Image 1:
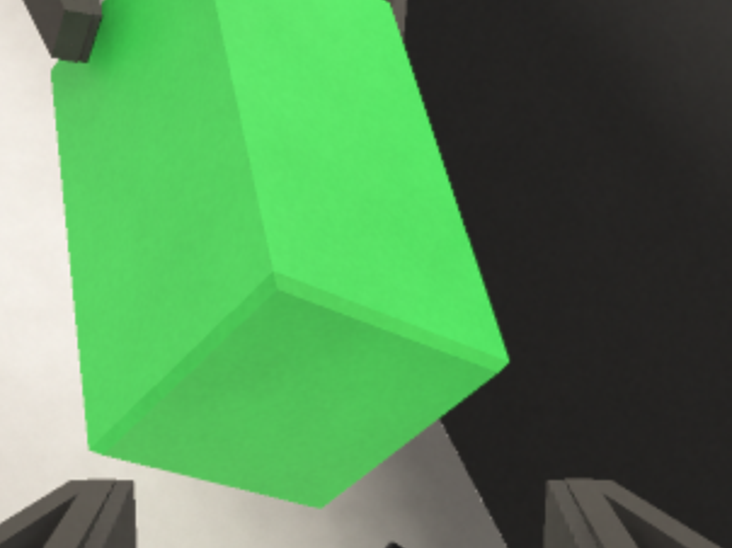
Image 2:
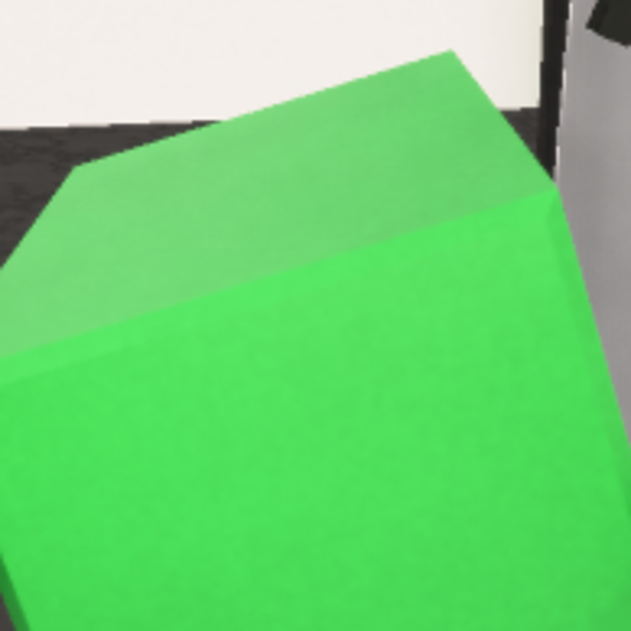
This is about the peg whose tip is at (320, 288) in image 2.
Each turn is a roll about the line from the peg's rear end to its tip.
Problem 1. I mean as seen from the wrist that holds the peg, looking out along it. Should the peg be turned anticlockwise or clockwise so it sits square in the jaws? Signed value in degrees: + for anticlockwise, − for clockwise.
-17.3
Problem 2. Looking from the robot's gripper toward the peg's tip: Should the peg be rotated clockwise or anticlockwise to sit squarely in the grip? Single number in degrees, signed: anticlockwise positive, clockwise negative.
-17.3
